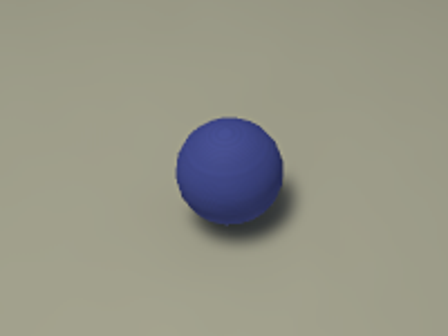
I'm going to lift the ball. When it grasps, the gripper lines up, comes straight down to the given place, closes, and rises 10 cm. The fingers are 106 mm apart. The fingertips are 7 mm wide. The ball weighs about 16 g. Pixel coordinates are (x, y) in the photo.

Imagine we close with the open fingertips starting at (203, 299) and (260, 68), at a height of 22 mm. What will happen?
It's held firmly, and lifts cleanly.
